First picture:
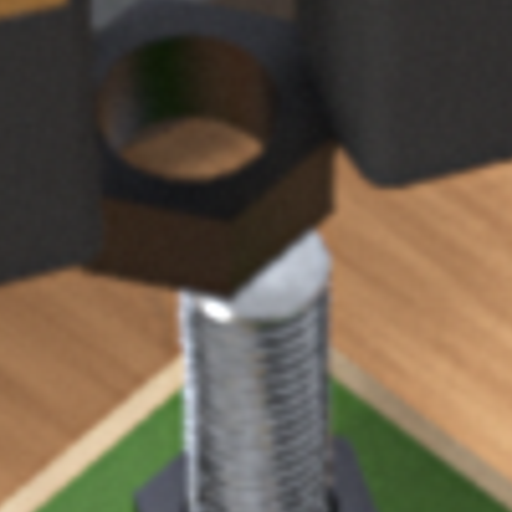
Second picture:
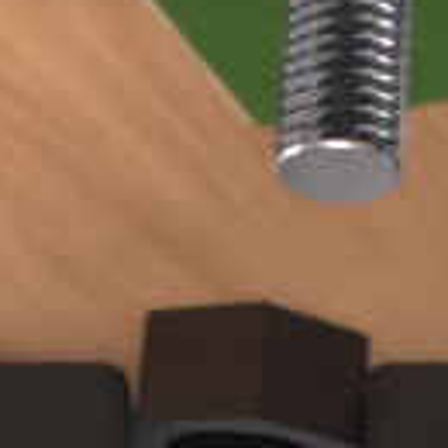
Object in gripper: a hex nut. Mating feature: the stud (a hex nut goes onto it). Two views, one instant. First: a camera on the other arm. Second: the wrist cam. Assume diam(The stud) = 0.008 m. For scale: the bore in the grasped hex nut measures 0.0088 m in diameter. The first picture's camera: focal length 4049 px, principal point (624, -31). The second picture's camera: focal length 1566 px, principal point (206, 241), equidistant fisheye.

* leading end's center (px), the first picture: (189, 188)
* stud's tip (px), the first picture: (255, 261)
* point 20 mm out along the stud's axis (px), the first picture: (250, 7)
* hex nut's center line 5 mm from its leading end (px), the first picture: (188, 127)
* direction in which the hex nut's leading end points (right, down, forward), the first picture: [-0.08, 0.64, 0.76]
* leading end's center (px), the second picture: (252, 341)
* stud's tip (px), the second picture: (337, 175)
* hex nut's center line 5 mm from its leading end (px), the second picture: (244, 422)
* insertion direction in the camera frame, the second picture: [0.10, -0.90, 0.42]
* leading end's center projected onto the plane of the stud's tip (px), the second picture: (266, 185)
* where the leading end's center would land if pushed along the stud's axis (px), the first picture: (193, 315)

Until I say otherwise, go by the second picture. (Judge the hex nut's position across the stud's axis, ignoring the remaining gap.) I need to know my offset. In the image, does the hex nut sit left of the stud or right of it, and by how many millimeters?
Left of it, 4 mm

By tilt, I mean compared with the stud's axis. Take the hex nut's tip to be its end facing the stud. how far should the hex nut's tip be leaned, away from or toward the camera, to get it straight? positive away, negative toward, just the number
+3°

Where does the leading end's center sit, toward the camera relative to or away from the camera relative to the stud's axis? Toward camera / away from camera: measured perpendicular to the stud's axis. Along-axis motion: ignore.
away
